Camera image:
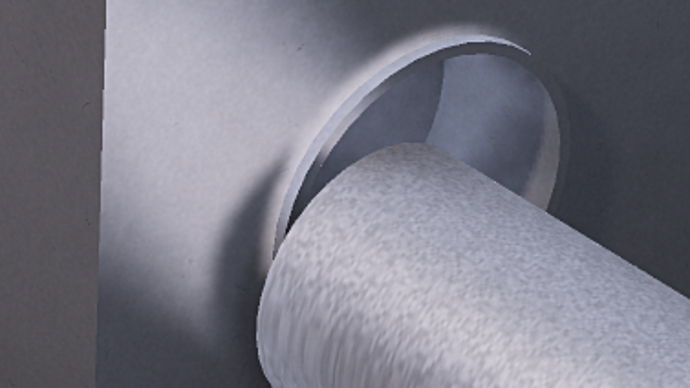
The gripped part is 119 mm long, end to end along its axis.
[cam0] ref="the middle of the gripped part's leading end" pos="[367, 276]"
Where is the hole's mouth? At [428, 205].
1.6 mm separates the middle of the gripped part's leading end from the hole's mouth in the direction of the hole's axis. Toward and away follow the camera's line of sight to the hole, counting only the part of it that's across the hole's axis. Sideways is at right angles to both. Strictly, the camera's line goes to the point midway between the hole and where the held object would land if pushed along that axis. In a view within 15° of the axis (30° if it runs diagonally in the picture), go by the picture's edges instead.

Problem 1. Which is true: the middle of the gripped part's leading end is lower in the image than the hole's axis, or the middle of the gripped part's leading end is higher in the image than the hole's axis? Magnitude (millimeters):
lower, 10.3 mm
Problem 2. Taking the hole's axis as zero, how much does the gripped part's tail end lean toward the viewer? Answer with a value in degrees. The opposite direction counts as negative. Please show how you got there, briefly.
Tip at [367, 276]
20 mm back along its center line: [498, 362]
If it were straight, that would be at [485, 368]
The difference has a component of 6.8 px away from the viewer
At about 5.84 px/mm, that's 6.8 / 5.84 = 1.2 mm
Its tail end leans asin(1.2 / 20) = 3° that way, so its tip points toward the viewer
Answer: -3
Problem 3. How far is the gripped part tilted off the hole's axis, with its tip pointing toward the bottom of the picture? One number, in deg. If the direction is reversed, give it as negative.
4
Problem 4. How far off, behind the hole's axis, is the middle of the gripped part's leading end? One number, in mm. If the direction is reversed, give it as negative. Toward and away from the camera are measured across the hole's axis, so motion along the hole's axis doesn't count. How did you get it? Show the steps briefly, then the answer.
Tip at [367, 276], hole at [428, 205]
Gap along the axis ≈ 1.6 mm
Pushed straight in, it lands at [358, 269]
Its miss has a component of 16.7 px toward the viewer
Scale that way ≈ 5.84 px/mm
Offset = 16.7 / 5.84 = 2.9 mm
Answer: -2.9
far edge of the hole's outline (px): [511, 270]
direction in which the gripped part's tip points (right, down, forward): [-0.58, -0.37, 0.73]
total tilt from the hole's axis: 5°
